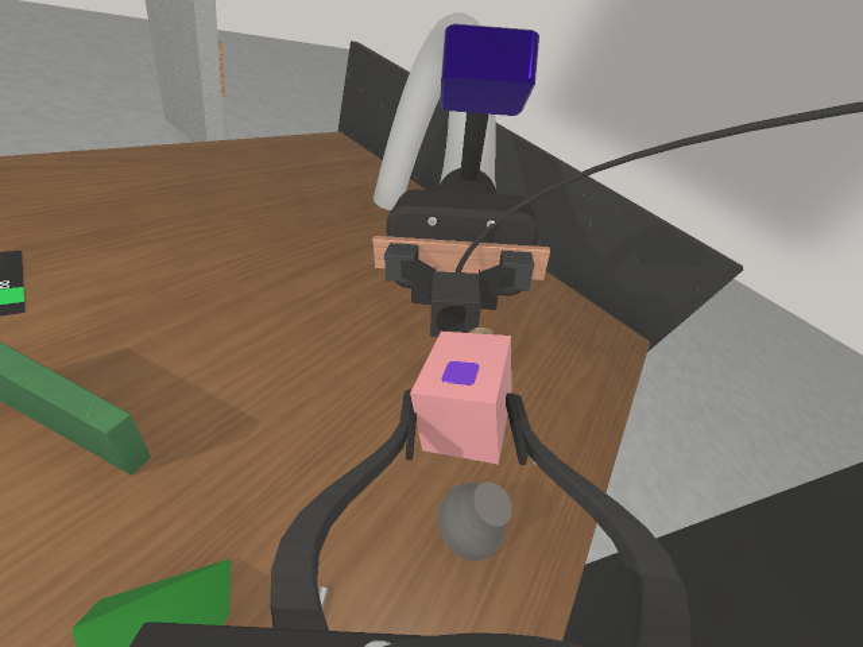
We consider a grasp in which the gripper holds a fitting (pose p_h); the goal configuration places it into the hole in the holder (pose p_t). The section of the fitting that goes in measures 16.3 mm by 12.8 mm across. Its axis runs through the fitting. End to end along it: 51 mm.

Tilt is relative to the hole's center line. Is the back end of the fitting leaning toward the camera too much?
Yes

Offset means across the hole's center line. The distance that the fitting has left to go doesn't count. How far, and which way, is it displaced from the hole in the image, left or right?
12.5 mm right

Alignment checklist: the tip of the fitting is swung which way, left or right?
right

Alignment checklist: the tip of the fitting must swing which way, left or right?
left

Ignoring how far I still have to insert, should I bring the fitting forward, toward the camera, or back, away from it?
I should bring it forward.

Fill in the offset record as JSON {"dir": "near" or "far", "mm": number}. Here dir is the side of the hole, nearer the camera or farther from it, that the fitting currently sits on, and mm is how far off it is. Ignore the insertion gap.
{"dir": "far", "mm": 2.8}

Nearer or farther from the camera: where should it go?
nearer

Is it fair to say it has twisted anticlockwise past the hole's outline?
Yes
